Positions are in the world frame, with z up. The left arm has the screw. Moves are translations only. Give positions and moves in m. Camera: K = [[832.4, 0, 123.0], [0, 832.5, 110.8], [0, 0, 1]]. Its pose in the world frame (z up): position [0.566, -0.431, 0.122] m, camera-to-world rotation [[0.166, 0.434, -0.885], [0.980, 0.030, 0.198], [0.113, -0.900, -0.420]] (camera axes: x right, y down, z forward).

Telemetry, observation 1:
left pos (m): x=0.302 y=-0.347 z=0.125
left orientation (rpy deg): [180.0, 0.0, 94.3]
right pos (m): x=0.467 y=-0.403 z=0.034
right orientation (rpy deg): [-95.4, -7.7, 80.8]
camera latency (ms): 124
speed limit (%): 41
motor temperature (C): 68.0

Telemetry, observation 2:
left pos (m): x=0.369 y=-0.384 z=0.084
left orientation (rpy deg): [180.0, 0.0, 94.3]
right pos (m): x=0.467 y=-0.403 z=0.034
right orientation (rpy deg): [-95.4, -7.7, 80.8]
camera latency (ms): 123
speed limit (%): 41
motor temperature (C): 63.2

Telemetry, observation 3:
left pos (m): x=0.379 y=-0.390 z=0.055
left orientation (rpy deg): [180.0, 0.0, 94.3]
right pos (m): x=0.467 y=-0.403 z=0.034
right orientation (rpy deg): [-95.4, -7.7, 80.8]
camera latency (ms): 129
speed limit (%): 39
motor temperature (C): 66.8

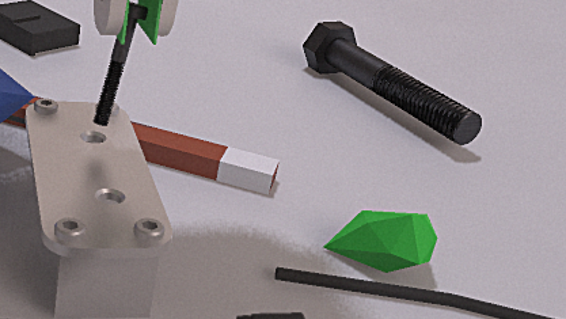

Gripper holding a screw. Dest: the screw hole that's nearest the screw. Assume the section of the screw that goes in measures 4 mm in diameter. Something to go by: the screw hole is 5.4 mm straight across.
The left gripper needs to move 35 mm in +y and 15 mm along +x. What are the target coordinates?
x=0.394 y=-0.355 z=0.055

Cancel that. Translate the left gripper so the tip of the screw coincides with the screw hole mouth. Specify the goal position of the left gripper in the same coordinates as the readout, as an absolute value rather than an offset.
x=0.375 y=-0.391 z=0.049

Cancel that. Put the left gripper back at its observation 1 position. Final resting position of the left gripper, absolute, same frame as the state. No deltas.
x=0.302 y=-0.347 z=0.125
